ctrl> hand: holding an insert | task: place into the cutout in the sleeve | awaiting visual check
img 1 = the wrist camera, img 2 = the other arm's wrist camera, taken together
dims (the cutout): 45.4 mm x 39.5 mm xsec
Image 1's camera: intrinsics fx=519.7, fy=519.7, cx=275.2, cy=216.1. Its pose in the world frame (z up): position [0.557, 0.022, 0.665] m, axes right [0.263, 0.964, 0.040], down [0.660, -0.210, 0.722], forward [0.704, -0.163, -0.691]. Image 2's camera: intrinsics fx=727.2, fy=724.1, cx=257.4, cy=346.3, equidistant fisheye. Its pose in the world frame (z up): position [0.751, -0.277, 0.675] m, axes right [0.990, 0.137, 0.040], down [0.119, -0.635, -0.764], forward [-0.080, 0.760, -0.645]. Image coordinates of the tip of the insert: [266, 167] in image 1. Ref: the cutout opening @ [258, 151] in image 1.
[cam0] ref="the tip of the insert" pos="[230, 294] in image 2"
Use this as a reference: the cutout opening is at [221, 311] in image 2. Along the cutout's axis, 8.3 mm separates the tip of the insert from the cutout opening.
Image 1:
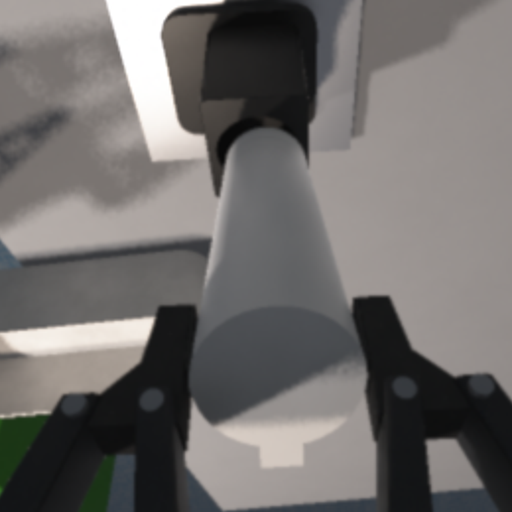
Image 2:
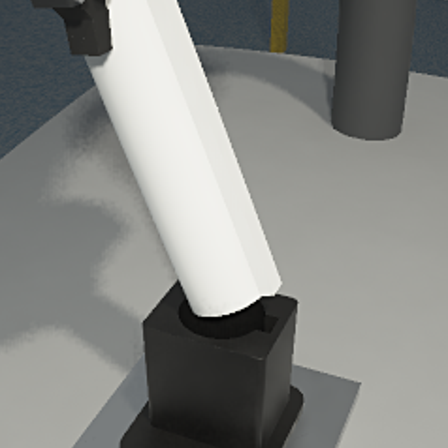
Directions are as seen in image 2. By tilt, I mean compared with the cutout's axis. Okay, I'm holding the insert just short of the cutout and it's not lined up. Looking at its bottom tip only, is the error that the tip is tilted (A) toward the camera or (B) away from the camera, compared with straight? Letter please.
A
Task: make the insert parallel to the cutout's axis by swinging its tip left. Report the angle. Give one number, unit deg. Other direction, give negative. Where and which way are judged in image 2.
20.8
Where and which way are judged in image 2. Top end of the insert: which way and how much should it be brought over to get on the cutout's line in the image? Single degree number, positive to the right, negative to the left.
20.8°
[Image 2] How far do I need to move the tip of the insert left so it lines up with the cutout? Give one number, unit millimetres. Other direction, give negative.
4
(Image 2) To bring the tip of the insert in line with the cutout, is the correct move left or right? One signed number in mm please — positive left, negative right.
4
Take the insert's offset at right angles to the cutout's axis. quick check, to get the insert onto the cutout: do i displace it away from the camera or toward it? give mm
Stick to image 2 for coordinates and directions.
toward the camera, 2 mm
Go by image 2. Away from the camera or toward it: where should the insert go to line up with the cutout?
Toward it
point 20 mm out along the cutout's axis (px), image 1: [259, 180]
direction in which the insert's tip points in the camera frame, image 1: [-0.03, -0.40, 0.92]
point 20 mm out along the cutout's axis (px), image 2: [222, 275]
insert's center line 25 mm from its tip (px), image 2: [210, 246]
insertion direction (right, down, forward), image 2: [-0.04, 0.76, 0.64]
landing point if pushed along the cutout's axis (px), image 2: [229, 308]
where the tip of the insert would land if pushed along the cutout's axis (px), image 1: [265, 155]
